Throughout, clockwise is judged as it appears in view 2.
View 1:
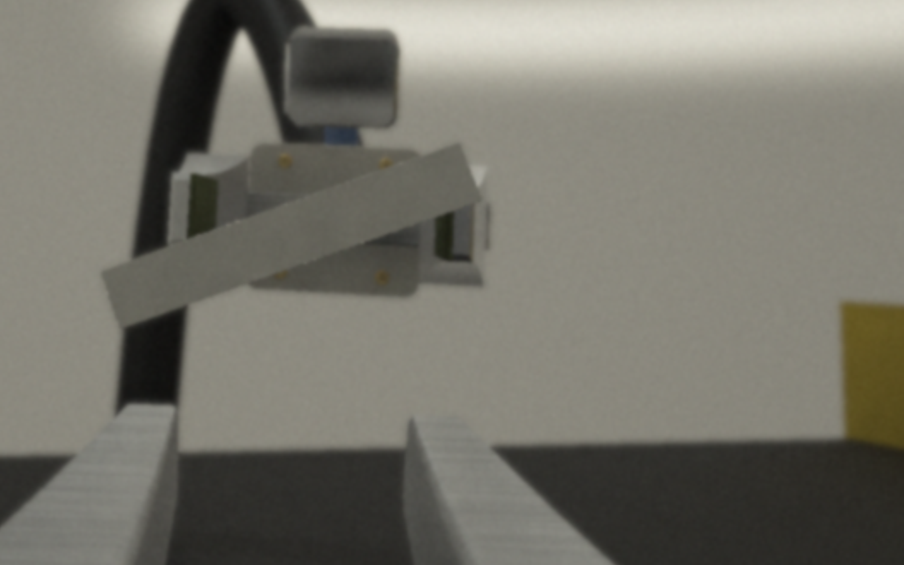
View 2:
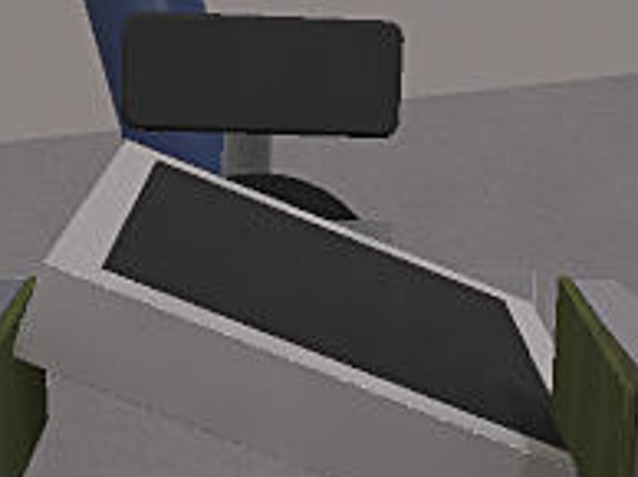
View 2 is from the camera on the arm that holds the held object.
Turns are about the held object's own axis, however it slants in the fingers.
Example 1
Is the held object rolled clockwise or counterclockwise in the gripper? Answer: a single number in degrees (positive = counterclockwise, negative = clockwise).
-22
